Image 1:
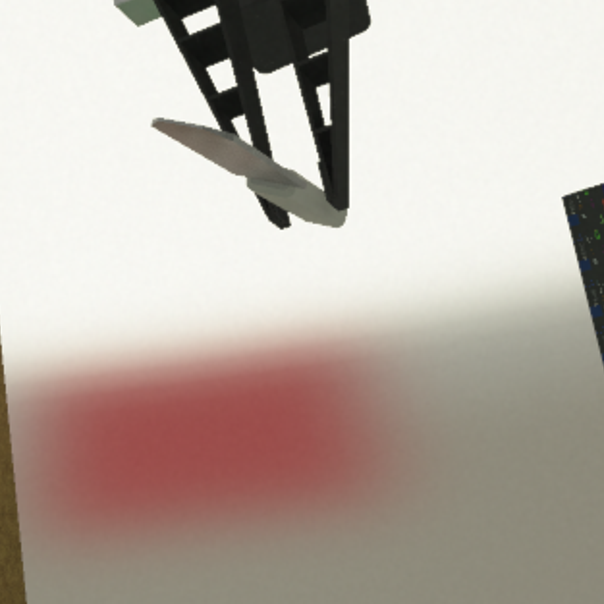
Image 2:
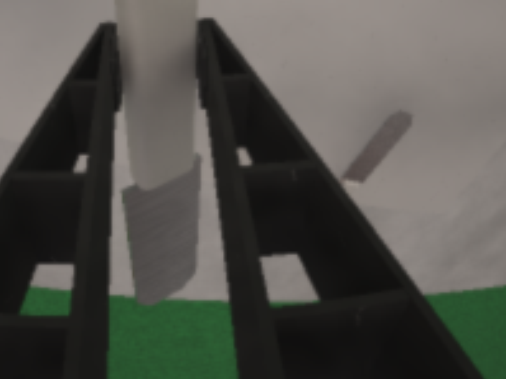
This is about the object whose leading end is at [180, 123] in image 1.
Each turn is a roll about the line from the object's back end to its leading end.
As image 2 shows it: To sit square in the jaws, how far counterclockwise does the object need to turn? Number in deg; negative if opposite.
-30
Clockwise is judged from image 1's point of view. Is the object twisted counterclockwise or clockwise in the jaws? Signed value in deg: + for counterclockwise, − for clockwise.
-30
